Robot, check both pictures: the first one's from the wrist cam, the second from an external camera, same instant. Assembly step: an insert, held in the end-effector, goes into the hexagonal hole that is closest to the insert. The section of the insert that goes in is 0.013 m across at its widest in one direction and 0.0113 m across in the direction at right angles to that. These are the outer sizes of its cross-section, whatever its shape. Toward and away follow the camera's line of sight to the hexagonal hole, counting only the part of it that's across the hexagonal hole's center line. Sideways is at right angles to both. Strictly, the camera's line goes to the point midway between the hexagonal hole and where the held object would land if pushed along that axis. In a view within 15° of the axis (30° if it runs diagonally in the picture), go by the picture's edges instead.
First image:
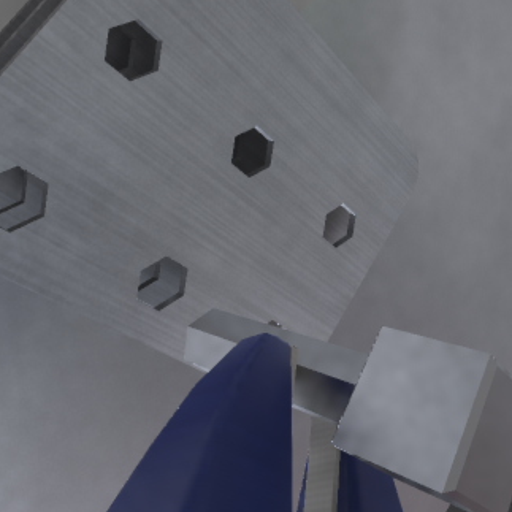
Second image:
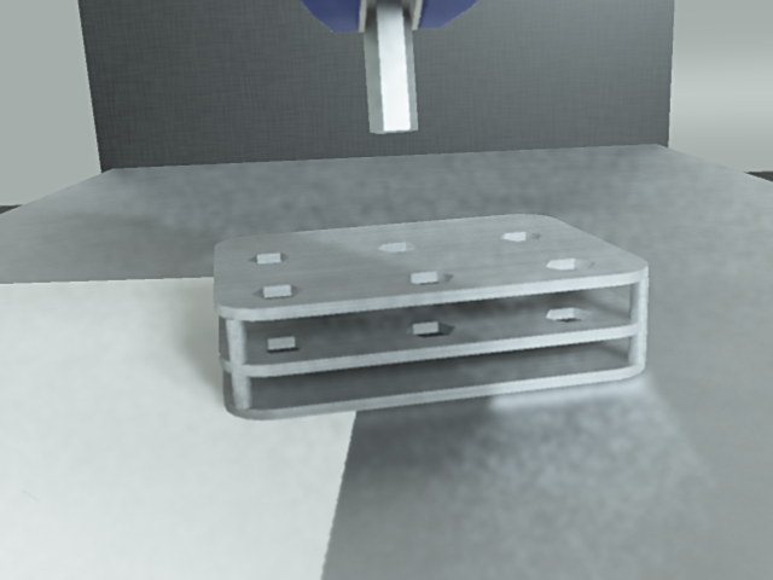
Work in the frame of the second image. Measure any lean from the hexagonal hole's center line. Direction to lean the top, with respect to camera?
Toward the camera.
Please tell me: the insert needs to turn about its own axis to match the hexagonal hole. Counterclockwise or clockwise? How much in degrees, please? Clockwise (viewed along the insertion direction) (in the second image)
2° counterclockwise
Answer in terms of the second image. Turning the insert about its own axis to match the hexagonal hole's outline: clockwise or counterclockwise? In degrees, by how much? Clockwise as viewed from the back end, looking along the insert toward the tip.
2° counterclockwise
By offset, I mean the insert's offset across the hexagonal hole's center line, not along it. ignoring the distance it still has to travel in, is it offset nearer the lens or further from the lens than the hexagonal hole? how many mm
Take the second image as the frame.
nearer the lens, 5.6 mm
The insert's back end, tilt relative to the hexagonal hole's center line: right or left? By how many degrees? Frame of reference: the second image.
1° left
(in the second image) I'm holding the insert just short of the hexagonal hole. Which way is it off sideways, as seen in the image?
Left.
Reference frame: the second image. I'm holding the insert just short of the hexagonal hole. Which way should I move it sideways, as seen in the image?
Right.
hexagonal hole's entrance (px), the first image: x=162, y=283
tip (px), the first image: x=209, y=339
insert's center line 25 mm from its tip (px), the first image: x=290, y=368
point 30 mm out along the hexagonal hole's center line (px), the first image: x=220, y=320
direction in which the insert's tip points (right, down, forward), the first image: [-0.77, -0.03, 0.63]
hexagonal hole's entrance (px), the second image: x=428, y=277
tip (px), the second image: x=394, y=131
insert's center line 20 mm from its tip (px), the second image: x=389, y=54
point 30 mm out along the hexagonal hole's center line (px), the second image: x=425, y=173
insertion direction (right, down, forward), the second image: [0.05, 0.96, 0.27]
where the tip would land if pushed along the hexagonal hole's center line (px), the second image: x=400, y=283
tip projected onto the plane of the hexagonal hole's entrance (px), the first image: x=126, y=281
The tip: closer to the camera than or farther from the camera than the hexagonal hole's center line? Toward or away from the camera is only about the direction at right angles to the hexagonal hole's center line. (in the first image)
closer
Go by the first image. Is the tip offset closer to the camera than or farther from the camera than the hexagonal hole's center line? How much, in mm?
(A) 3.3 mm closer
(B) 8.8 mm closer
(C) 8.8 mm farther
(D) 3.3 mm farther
B
